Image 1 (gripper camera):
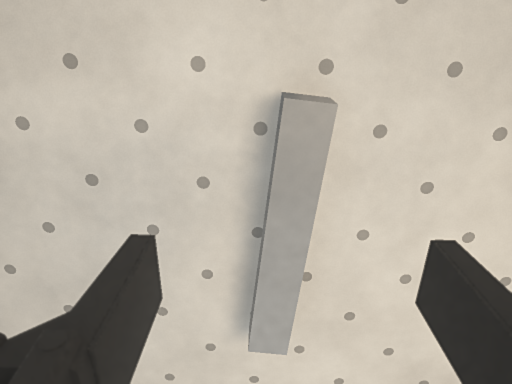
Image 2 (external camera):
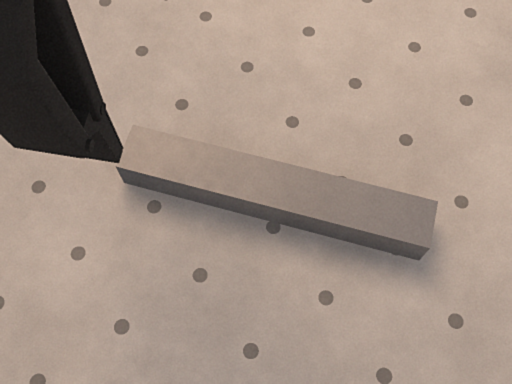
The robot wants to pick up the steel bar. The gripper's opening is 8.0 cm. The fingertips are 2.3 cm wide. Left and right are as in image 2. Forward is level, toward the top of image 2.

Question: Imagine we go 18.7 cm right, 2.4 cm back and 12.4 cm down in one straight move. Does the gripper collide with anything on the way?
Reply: No.
